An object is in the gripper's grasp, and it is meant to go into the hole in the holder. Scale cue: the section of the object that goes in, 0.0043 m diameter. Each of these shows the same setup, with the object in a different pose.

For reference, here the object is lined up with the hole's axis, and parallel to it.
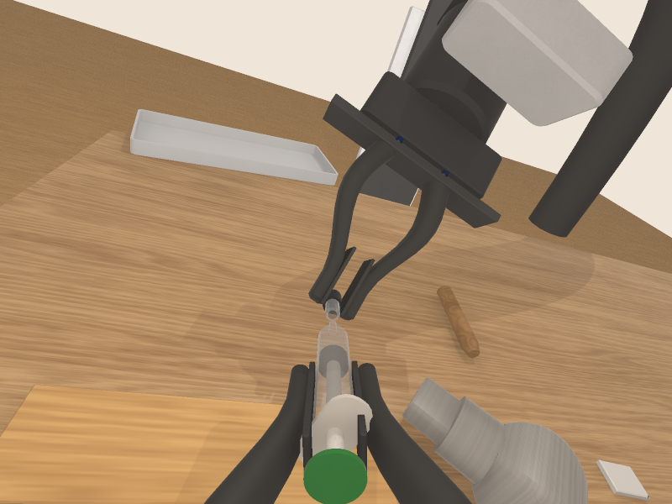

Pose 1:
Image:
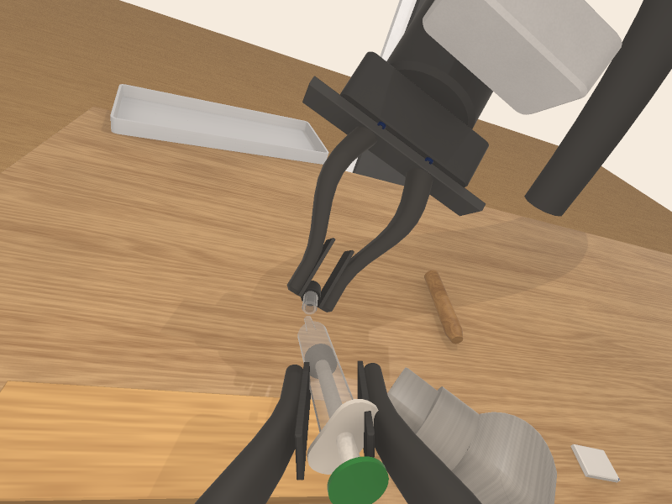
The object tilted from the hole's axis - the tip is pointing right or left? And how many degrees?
Left, 11°
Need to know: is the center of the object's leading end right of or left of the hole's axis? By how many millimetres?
Left, 0.3 mm
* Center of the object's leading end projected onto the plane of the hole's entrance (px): (308,308)
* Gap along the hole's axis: 11.2 mm

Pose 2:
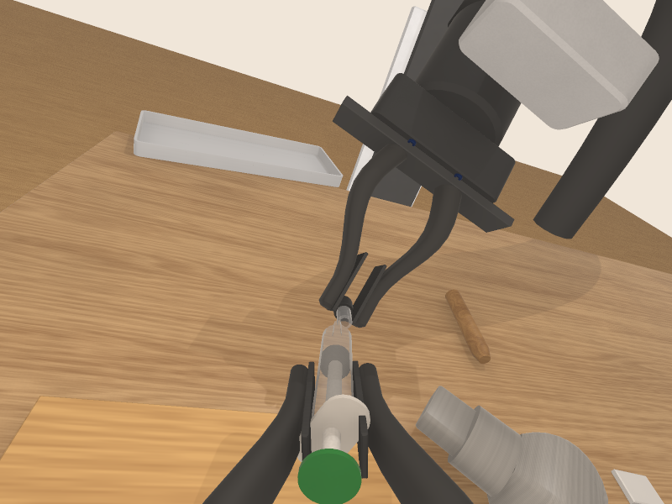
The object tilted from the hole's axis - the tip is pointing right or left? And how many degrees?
Right, 2°
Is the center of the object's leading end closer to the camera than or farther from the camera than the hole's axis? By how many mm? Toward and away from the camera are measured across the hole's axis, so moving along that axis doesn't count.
Closer, 2.2 mm
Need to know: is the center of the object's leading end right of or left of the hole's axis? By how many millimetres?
Left, 3.5 mm
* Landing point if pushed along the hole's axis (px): (337,318)
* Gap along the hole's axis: 5.3 mm

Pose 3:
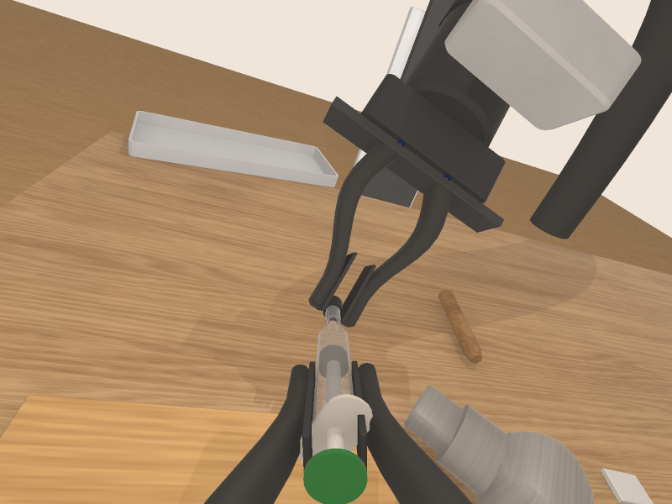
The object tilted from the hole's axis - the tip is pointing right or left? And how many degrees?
0°
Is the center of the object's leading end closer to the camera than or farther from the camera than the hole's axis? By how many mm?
Closer, 2.2 mm
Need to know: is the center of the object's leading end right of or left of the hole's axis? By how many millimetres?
Left, 0.2 mm
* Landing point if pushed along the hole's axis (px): (332,318)
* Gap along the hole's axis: 6.4 mm

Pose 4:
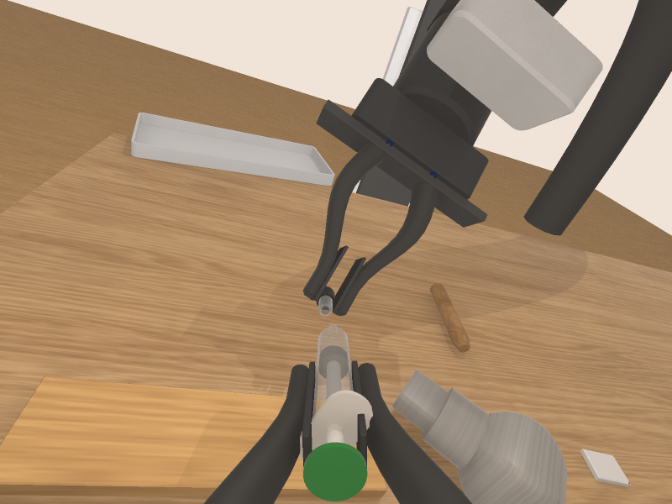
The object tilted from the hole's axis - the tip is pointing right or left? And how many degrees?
0°
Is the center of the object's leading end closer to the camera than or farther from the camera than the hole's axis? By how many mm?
Closer, 0.2 mm
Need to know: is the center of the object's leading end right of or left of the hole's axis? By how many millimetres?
Right, 3.9 mm
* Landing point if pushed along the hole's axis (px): (332,310)
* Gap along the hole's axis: 20.1 mm

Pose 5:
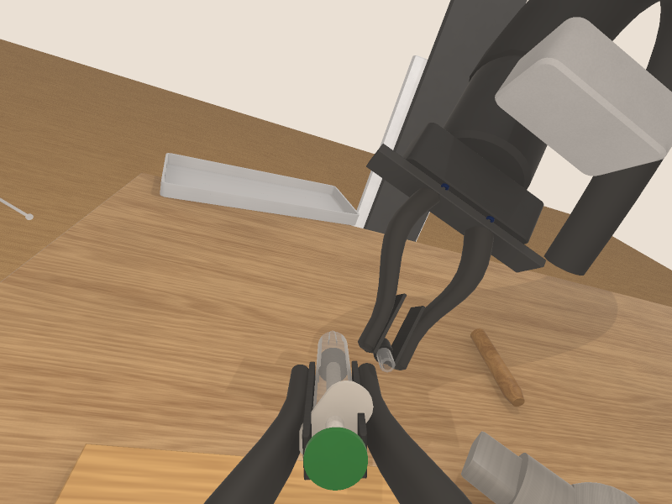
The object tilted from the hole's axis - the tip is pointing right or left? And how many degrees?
Left, 1°
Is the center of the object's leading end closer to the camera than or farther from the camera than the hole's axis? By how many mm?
Closer, 21.6 mm
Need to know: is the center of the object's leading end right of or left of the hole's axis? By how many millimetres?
Left, 23.6 mm
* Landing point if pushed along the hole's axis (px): (332,333)
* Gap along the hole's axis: 0.4 mm
